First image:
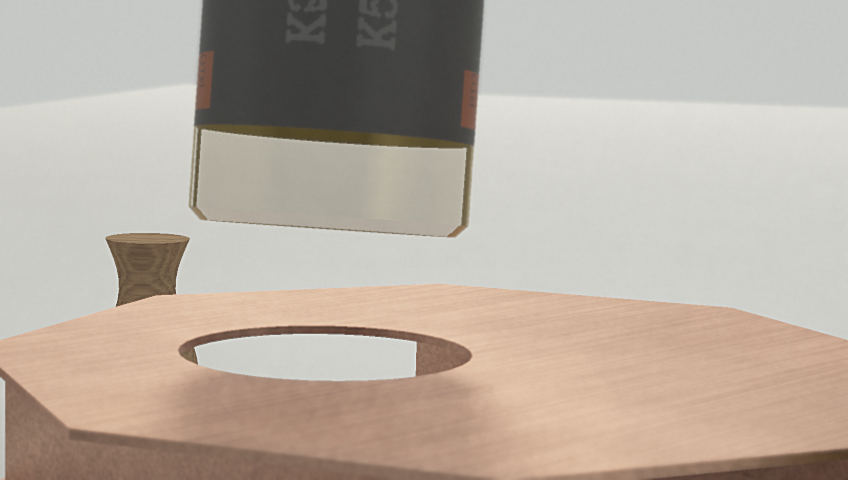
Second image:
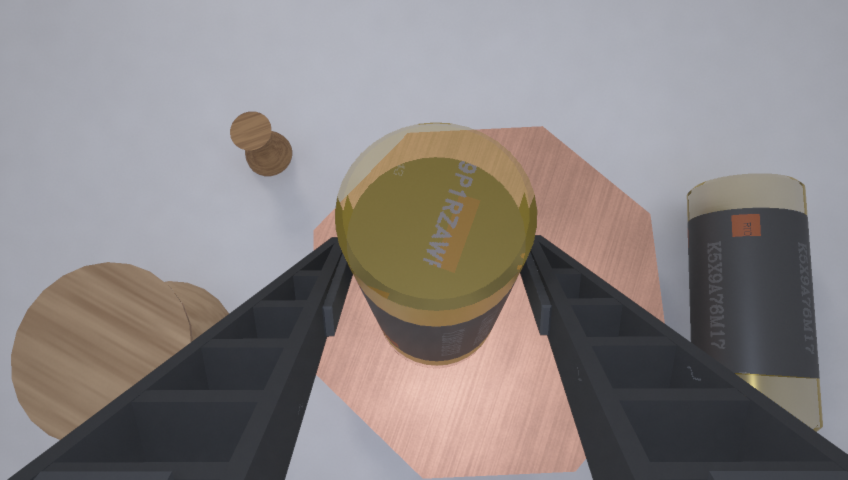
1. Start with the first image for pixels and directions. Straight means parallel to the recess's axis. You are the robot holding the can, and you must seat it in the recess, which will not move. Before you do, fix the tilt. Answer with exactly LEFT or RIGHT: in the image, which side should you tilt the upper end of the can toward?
LEFT
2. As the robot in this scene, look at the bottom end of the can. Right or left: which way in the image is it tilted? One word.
left
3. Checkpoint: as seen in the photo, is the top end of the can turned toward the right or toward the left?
right
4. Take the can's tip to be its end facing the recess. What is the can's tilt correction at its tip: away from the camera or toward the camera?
The tip needs 7° away from the camera.
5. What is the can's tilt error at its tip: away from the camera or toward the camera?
The tip is off by 7° toward the camera.
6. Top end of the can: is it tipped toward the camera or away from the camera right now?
away
